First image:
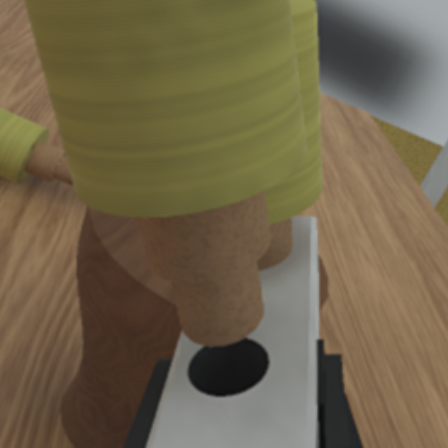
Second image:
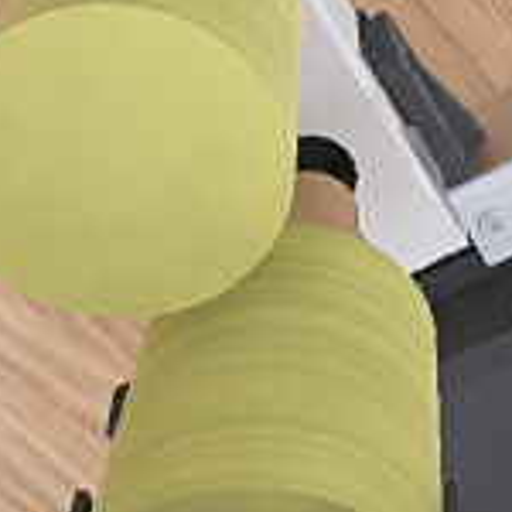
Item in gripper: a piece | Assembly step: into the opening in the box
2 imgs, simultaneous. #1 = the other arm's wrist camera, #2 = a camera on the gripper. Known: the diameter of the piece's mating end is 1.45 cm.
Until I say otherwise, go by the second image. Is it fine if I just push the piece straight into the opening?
Not yet. Swing the piece's rear end 3 deg right, pivoting on its tip. Then slide it straight in.
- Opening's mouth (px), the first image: (228, 364)
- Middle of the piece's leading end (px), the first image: (223, 318)
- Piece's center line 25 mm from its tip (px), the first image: (200, 192)
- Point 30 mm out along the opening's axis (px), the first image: (213, 220)
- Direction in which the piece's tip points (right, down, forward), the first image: [0.10, 0.93, 0.35]
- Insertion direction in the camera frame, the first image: [0.03, 0.93, 0.35]
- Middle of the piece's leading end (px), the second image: (309, 211)
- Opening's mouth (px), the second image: (310, 177)
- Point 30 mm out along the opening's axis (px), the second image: (308, 287)
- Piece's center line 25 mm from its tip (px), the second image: (296, 315)
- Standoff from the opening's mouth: 10 mm
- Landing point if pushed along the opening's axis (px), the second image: (310, 177)
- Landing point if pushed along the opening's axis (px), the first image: (228, 365)
